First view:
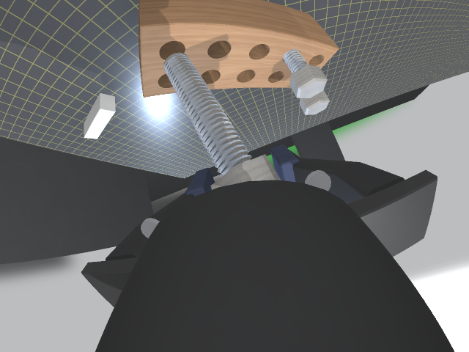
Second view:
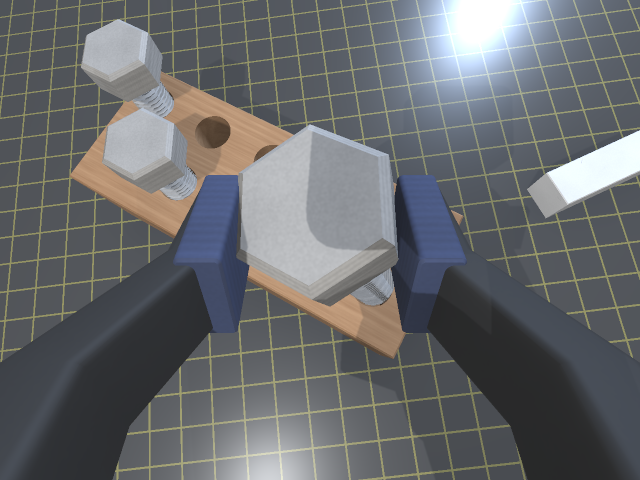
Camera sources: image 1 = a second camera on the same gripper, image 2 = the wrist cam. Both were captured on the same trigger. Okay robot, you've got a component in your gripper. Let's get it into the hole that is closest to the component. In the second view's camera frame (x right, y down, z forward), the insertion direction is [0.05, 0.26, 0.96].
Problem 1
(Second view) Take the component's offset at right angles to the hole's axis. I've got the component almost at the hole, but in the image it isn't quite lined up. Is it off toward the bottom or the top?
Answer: bottom

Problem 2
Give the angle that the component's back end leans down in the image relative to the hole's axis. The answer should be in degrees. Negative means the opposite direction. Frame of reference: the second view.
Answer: 0

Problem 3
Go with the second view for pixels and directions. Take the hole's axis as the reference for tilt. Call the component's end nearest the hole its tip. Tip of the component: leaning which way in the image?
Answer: Right

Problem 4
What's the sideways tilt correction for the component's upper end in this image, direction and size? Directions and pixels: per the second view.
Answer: Right, 11°

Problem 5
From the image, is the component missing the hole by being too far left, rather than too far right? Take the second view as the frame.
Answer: Yes

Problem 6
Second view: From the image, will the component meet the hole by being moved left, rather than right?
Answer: No
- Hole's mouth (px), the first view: (172, 51)
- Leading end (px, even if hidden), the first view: (175, 62)
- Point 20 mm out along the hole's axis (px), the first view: (176, 67)
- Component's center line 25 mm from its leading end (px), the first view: (188, 83)
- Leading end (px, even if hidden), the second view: (372, 283)
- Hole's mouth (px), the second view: (372, 285)
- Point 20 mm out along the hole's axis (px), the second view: (375, 279)
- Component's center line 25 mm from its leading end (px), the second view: (365, 275)
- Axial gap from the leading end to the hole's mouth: 16.8 mm
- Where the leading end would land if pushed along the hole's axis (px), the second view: (370, 288)
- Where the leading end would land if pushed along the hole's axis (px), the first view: (172, 49)
